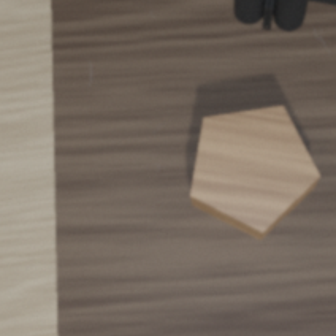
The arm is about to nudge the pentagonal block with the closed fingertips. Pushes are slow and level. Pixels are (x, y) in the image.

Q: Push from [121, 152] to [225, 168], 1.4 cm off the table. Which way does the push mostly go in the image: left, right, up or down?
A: right

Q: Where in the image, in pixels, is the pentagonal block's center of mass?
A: [251, 171]

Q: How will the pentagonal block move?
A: It slides along with almost no turn.
